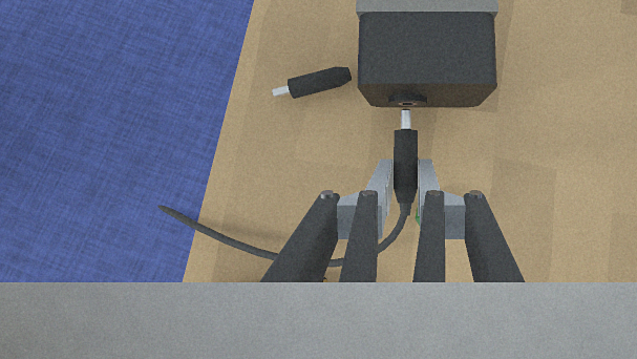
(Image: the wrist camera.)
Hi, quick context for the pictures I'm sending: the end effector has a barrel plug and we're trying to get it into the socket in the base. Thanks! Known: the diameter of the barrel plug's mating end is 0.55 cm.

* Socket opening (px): (407, 103)
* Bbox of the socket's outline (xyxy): [401, 102, 413, 104]
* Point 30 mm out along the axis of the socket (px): (407, 165)
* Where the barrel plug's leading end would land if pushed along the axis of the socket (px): (406, 106)
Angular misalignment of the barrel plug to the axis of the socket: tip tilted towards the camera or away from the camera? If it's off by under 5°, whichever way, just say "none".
none
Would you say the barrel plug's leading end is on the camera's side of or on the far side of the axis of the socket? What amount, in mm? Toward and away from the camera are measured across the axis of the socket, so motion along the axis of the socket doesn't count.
Hard to tell from this view: somewhere between 1.0 mm to the far side and 14.0 mm to the far side. I'd look again from closer, or from another side.
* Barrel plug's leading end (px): (406, 109)
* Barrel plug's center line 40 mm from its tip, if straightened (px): (405, 190)
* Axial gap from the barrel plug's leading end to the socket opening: 1.5 mm
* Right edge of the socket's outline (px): (413, 103)
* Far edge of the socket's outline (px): (407, 104)
